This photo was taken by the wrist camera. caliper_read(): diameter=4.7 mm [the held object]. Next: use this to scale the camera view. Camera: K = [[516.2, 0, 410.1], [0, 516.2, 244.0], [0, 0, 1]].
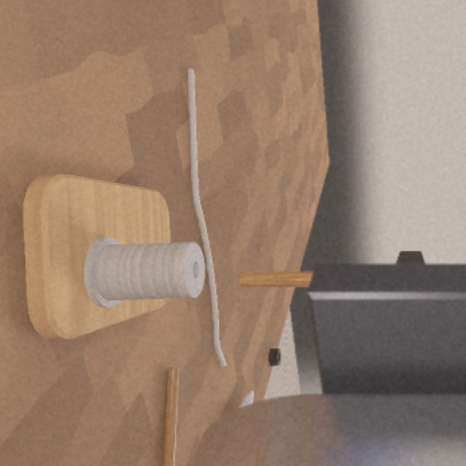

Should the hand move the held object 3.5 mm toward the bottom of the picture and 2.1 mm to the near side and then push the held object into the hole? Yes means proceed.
No. That move goes the wrong way. Shift the held object 3.5 mm toward the top of the picture and 2.1 mm to the near side. Then guide it straight in.
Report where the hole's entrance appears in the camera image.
[195, 269]
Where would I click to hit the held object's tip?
[238, 279]
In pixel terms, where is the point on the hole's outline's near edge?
[192, 269]
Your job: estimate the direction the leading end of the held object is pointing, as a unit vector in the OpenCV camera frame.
[-1.00, 0.01, -0.02]
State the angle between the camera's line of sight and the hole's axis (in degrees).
70.3
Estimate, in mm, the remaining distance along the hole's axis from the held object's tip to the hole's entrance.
12.2 mm
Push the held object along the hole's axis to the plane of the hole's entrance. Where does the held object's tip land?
[198, 281]
